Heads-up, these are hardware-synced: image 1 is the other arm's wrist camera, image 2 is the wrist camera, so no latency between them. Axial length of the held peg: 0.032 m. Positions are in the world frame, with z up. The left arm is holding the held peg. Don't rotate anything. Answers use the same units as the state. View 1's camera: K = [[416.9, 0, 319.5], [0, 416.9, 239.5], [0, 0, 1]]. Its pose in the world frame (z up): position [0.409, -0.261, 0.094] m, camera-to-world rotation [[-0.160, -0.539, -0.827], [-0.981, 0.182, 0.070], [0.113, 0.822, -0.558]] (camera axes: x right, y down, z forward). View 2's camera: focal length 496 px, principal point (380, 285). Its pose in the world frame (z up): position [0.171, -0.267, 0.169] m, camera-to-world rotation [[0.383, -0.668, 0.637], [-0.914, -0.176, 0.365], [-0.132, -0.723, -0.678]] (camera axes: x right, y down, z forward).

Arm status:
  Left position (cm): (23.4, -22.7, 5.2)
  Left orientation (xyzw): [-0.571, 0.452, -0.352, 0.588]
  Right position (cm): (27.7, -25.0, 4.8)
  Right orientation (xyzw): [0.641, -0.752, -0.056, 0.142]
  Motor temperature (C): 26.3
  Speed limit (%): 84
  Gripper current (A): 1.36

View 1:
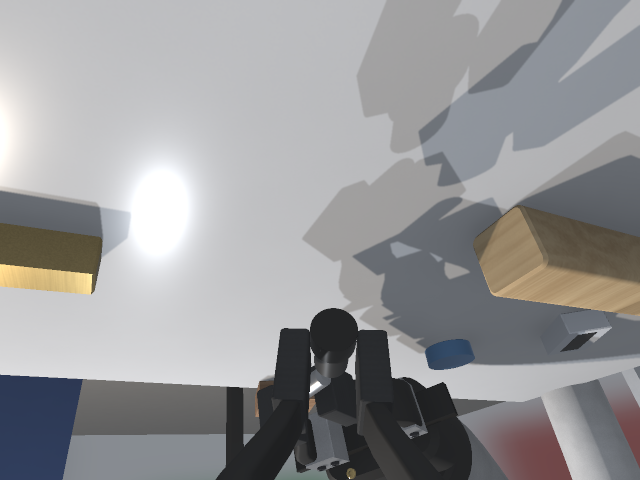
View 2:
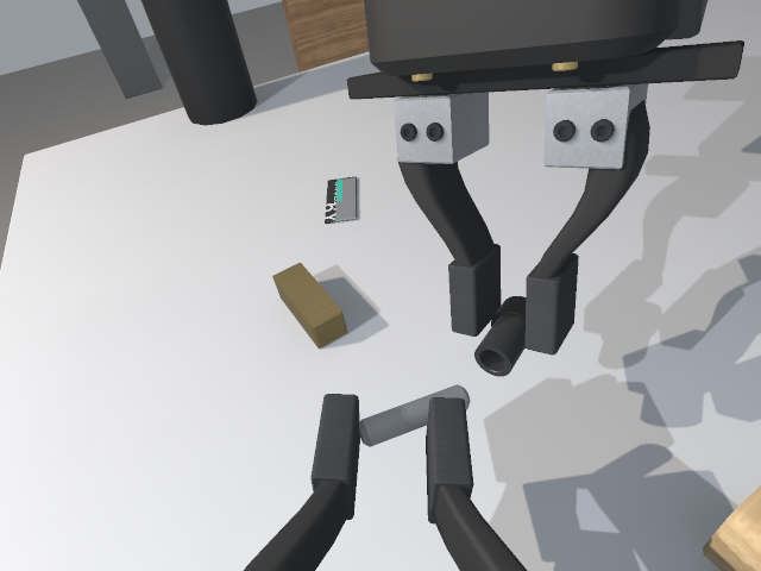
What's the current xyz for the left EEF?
(23.4, -22.7, 5.2)
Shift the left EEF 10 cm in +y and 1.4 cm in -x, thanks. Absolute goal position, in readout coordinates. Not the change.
(22.0, -12.7, 5.2)
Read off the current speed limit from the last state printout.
84%
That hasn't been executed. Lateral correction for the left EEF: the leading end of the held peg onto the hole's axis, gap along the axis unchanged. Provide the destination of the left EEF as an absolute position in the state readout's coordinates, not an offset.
(23.4, -22.8, 5.3)
